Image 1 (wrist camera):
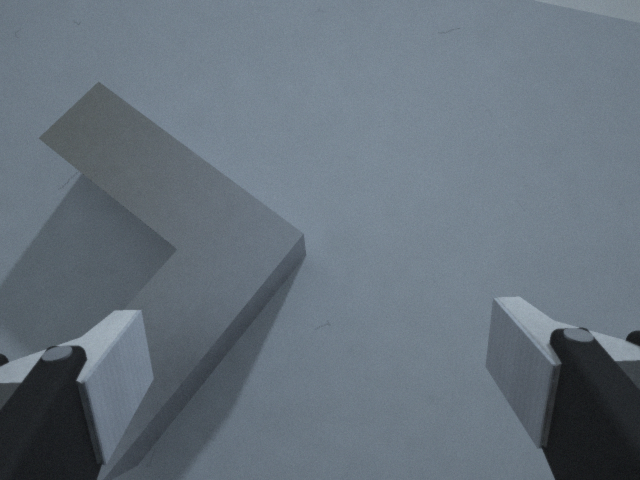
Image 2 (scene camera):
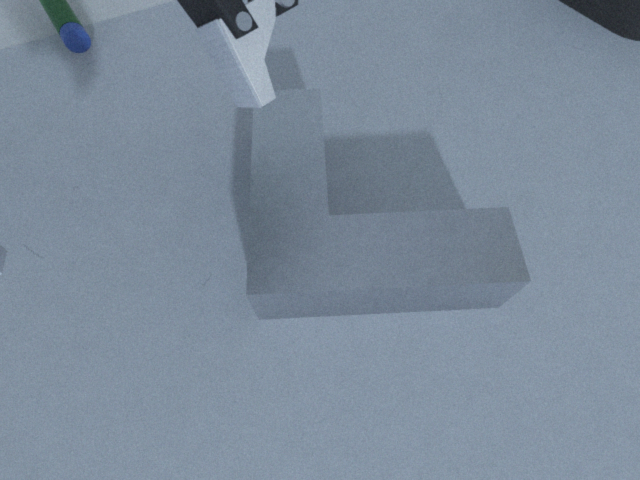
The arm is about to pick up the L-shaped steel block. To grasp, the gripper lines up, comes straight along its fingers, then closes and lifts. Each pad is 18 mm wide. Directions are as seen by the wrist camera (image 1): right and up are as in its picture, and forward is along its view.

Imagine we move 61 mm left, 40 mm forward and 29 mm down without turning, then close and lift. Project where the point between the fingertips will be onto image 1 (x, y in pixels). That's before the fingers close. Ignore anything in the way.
(127, 400)

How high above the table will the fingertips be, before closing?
15 mm

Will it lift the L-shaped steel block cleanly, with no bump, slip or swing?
No

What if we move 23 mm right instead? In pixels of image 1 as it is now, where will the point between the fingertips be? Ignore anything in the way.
(418, 339)

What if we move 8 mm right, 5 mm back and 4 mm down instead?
(358, 365)

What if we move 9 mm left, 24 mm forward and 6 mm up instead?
(288, 297)

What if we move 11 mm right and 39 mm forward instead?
(354, 311)
